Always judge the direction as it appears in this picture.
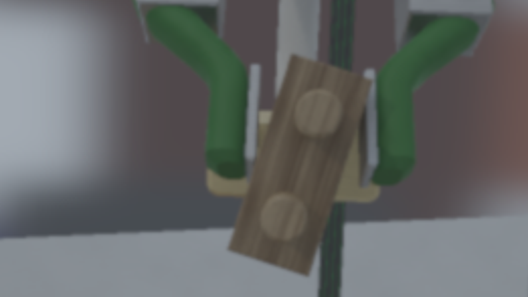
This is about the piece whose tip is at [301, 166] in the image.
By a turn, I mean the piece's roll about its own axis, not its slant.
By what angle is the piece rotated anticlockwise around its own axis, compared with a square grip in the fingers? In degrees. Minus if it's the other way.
-16

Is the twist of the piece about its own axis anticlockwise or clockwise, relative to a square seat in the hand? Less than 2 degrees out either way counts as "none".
Clockwise
